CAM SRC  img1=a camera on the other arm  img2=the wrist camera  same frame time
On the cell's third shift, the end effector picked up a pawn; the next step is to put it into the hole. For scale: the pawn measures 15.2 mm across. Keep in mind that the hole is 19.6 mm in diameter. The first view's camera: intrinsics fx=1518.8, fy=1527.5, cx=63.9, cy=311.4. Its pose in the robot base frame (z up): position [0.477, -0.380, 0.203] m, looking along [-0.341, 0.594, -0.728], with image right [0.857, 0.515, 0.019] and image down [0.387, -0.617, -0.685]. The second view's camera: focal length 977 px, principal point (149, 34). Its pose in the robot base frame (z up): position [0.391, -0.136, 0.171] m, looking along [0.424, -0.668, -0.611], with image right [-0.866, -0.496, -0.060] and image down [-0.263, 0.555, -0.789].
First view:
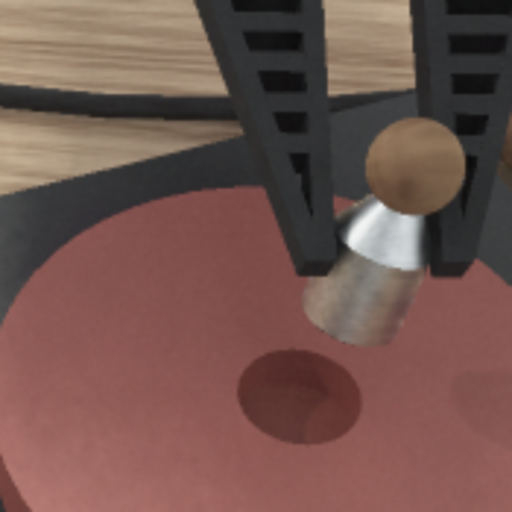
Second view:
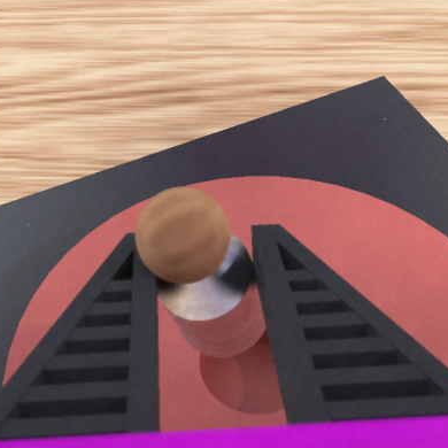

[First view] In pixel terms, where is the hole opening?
(299, 395)
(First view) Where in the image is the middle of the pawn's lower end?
(348, 317)
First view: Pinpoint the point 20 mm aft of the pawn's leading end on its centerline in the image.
(397, 206)
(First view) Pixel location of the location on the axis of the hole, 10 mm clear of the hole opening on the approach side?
(308, 353)
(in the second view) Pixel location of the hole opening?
(255, 362)
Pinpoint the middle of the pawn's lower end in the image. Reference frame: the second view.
(224, 313)
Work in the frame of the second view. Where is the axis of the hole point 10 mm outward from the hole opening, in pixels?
(255, 327)
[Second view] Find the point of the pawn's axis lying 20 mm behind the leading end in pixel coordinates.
(194, 256)
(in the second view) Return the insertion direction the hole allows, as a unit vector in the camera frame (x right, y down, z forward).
[0.06, 0.79, 0.61]
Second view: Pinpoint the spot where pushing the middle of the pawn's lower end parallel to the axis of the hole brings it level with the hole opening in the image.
(225, 371)
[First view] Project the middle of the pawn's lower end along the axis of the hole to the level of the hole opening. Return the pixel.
(332, 389)
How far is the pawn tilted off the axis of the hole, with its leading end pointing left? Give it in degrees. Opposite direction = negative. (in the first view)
10
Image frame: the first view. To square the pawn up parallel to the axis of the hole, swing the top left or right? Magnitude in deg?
10 degrees left
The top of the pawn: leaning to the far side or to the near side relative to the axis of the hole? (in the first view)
Far side
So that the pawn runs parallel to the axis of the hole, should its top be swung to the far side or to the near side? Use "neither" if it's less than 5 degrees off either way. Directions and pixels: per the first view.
Near side
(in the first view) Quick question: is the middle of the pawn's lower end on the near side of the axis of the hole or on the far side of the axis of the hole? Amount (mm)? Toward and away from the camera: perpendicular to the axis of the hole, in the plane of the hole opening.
2.9 mm to the far side
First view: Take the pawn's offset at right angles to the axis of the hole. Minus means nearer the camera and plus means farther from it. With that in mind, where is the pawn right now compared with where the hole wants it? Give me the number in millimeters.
+2.9 mm
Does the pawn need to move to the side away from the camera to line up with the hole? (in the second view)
Yes
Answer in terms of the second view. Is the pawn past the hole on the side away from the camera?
No
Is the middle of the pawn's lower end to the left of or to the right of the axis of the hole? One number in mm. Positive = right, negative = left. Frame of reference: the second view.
-5.2
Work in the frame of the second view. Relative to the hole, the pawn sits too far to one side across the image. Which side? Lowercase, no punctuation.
left
